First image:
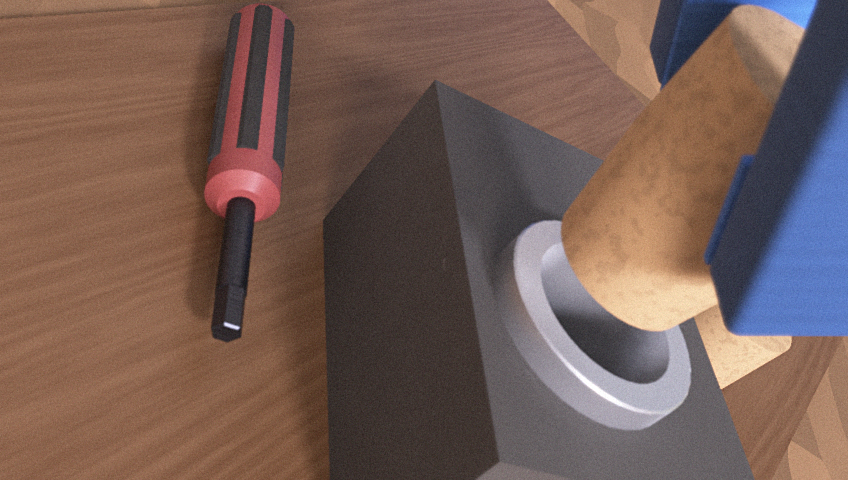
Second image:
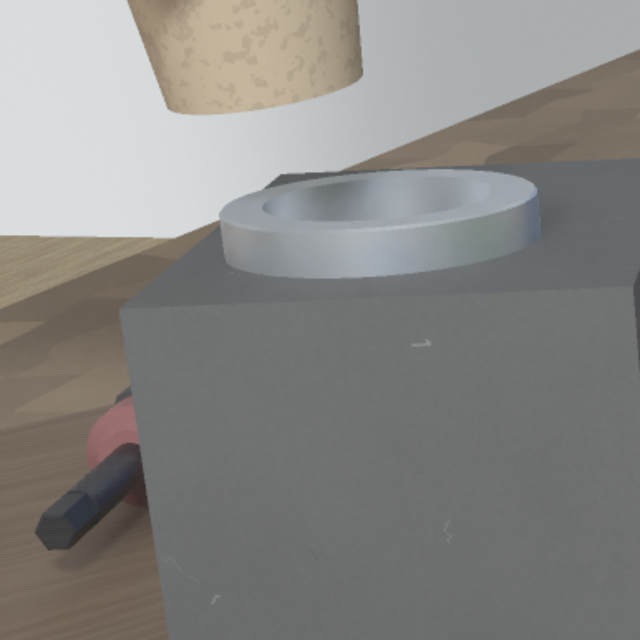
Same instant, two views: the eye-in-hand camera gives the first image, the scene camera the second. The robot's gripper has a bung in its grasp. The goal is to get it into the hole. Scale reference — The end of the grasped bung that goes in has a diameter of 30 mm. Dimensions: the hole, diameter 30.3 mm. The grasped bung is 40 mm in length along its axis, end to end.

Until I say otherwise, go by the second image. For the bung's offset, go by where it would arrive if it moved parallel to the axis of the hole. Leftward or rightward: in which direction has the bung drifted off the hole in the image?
Leftward
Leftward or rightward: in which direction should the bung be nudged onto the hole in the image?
Rightward
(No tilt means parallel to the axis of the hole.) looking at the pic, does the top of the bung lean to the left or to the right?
left
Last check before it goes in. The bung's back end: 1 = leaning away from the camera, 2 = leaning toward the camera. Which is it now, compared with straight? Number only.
2
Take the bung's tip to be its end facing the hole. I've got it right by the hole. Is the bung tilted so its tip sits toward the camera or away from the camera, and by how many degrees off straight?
Tip away from the camera, 3°
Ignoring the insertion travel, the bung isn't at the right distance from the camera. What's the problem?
It's too close to the camera.
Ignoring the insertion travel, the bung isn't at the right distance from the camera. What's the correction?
Move it farther from the camera.
